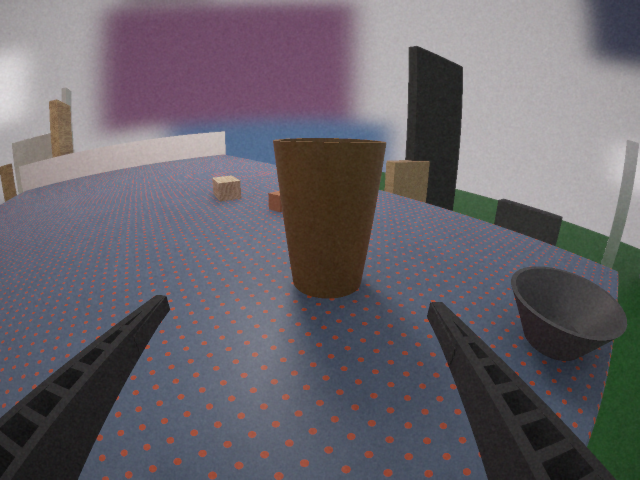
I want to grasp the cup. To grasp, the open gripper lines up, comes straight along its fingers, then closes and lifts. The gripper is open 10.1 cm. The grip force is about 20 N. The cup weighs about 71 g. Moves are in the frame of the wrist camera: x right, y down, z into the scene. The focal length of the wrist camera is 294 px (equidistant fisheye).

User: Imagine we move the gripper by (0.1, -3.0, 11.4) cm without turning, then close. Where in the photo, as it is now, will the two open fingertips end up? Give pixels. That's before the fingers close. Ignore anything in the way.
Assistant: (242, 233) and (375, 235)

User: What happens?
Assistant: It's held firmly, and lifts cleanly.
